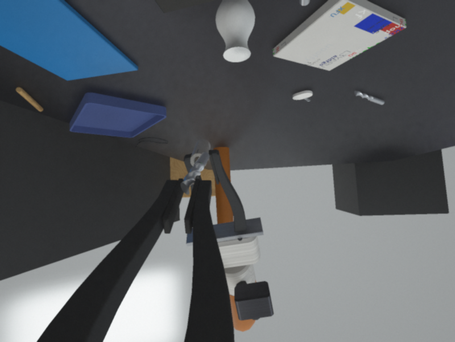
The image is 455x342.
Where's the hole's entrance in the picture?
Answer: [198, 161]
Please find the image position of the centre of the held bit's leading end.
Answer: [205, 156]
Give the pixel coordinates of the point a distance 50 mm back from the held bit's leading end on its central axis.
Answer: [194, 173]
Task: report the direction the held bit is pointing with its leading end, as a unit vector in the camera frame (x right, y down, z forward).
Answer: [0.04, -0.26, 0.96]
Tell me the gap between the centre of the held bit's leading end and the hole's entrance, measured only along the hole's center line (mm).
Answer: 3 mm
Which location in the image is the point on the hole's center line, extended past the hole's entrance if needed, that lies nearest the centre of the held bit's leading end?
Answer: [198, 162]
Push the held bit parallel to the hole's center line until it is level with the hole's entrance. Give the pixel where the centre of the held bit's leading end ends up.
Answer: [205, 154]
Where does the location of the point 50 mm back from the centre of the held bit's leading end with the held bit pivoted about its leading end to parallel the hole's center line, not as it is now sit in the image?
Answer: [197, 187]
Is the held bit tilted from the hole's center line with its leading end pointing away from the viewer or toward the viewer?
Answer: away
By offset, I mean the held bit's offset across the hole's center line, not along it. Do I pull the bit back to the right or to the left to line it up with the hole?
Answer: left
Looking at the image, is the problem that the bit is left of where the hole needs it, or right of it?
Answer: It's right of it.
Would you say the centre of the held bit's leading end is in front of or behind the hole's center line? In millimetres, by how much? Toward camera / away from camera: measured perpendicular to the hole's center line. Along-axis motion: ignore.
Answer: in front, 7 mm
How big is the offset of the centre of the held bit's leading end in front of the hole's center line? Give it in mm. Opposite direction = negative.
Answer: 7
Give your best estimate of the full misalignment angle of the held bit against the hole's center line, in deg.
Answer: 10.6 deg
